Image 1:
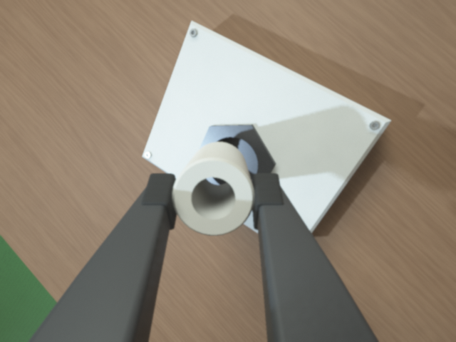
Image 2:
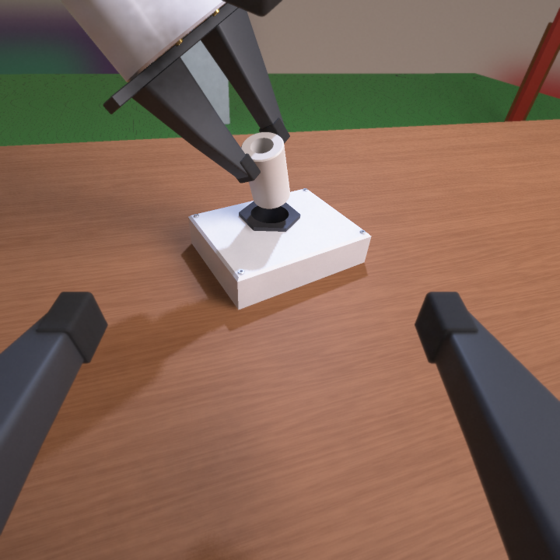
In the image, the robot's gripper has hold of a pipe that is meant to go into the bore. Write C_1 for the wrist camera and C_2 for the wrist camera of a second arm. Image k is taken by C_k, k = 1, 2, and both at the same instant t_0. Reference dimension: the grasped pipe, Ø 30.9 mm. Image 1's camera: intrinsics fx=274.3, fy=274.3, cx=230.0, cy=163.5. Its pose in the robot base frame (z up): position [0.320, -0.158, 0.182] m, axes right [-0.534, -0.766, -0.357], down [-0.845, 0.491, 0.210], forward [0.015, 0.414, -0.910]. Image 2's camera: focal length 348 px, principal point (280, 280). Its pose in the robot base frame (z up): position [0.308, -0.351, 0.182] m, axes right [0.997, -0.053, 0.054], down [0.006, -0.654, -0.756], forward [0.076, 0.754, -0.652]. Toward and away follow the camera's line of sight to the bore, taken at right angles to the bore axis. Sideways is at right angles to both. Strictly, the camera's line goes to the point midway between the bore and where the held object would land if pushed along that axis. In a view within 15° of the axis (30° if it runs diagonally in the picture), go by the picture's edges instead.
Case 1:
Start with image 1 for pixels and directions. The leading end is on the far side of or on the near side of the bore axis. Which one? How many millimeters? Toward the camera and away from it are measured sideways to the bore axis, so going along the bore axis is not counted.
1.0 mm to the far side

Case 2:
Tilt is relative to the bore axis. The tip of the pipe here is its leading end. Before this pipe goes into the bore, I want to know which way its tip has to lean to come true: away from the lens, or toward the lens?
Toward the lens

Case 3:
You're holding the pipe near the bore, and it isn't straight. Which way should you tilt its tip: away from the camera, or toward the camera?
toward
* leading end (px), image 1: (218, 170)
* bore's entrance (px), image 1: (231, 163)
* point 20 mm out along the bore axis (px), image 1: (218, 171)
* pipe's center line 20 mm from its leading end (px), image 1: (216, 179)
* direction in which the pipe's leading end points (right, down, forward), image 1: [0.00, -0.20, 0.98]
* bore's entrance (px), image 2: (269, 213)
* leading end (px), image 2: (271, 194)
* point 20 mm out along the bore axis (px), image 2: (270, 191)
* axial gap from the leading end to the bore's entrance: 17.0 mm
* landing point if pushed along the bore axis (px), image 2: (270, 212)
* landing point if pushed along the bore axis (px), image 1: (229, 163)
